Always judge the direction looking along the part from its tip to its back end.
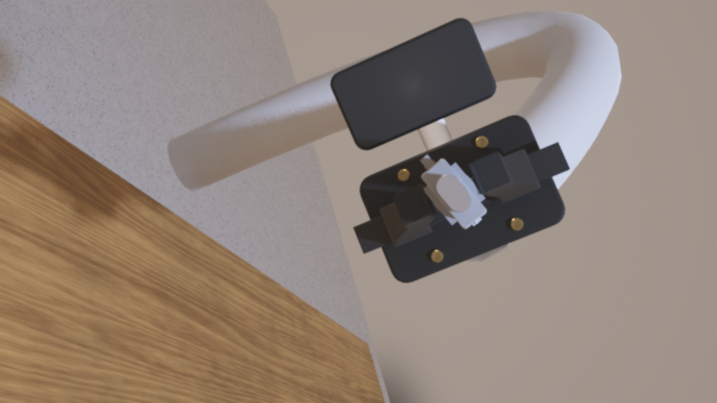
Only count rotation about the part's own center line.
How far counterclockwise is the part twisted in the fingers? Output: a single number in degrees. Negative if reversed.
17
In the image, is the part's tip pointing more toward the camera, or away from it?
toward
